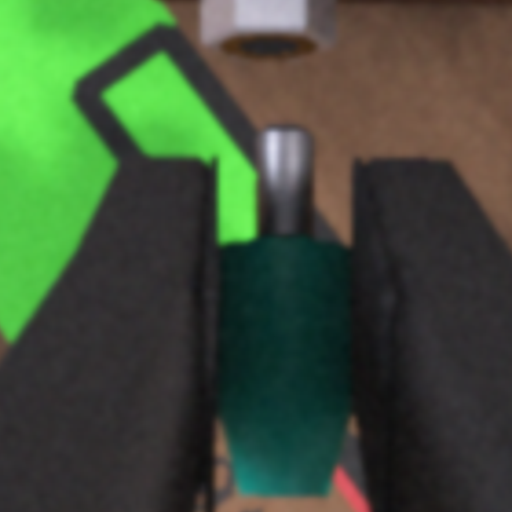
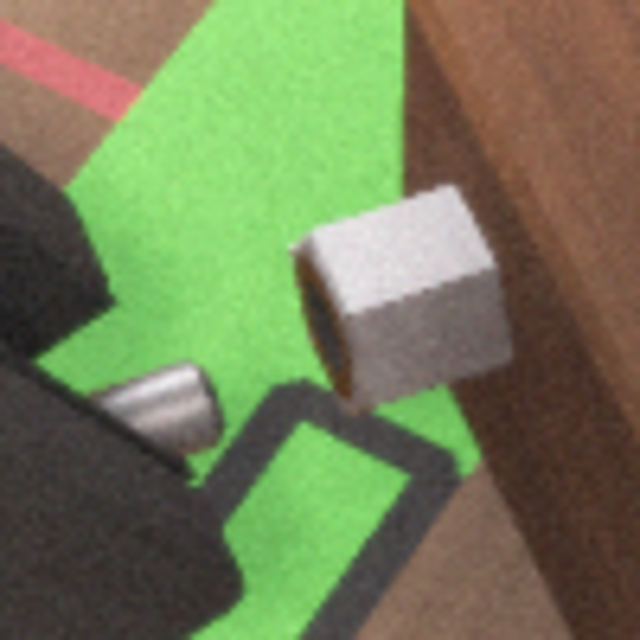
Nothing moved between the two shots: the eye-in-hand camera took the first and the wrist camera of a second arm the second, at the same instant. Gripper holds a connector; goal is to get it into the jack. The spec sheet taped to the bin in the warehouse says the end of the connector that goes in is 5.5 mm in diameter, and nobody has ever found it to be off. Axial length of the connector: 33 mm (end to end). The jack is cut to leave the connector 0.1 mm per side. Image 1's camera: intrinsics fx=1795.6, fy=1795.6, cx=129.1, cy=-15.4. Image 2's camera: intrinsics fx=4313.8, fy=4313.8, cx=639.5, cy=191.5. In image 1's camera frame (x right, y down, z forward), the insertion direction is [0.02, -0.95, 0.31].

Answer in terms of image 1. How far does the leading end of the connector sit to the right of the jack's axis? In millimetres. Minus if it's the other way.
+2

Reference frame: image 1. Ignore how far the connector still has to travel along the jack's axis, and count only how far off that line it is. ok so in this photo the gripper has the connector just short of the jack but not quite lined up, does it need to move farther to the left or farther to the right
farther to the left

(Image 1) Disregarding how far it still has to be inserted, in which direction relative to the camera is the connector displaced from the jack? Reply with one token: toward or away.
away

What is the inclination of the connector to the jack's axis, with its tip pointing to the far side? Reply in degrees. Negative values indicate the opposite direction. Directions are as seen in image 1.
-2
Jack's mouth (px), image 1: [268, 46]
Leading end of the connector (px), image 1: [285, 128]
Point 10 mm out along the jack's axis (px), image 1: [268, 151]
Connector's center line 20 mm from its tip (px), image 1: [284, 347]
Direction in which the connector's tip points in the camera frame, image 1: [0.03, -0.96, 0.27]
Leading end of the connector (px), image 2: [214, 398]
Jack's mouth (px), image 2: [324, 327]
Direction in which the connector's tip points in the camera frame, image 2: [0.91, -0.32, 0.25]
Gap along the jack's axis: 8 mm
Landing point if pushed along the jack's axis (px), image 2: [334, 358]
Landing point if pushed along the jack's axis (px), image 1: [285, 50]
